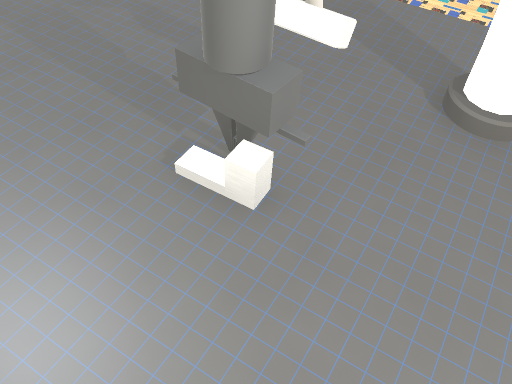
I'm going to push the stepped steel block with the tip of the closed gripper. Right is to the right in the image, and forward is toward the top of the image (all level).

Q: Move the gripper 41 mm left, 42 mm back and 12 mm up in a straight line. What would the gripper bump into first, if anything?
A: The stepped steel block
